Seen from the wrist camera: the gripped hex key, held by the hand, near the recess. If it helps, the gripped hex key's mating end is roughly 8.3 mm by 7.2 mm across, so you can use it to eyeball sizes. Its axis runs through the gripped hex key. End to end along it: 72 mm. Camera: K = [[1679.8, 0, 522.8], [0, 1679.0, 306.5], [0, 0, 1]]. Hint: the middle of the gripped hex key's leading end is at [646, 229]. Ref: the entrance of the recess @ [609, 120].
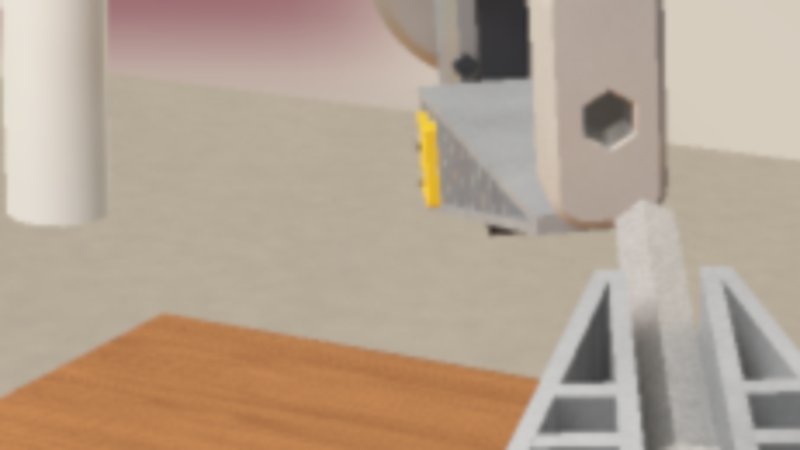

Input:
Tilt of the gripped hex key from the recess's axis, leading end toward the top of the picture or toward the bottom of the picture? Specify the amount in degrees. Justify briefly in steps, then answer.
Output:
Leading end at [646, 229]
50 mm back along its center line: [673, 416]
If it were straight, that would be at [744, 379]
The difference has a component of 35.9 px toward the bottom of the picture
At about 9.75 px/mm, that's 35.9 / 9.75 = 3.7 mm
Its back end leans asin(3.7 / 50) = 4° that way, so its leading end points toward the top of the picture
Answer: 4° up
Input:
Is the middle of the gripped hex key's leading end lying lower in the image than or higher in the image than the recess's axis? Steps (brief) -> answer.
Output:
Leading end at [646, 229], recess at [609, 120]
Gap along the axis ≈ 46.1 mm
Pushed straight in, it lands at [588, 141]
Its miss has a component of 20.5 px toward the bottom of the picture
Scale that way ≈ 6.6 px/mm
Offset = 20.5 / 6.6 = 3.1 mm
Answer: lower
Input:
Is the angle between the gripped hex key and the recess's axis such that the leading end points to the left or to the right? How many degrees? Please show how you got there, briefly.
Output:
Leading end at [646, 229]
50 mm back along its center line: [673, 416]
If it were straight, that would be at [744, 379]
The difference has a component of 68.7 px to the left
At about 10.33 px/mm, that's 68.7 / 10.33 = 6.7 mm
Its back end leans asin(6.7 / 50) = 8° that way, so its leading end points to the right
Answer: 8° right
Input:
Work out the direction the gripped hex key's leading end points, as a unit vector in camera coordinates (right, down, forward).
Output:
[0.02, -0.40, 0.92]
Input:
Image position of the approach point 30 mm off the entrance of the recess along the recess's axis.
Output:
[647, 171]
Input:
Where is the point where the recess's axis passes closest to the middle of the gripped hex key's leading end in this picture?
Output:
[672, 204]
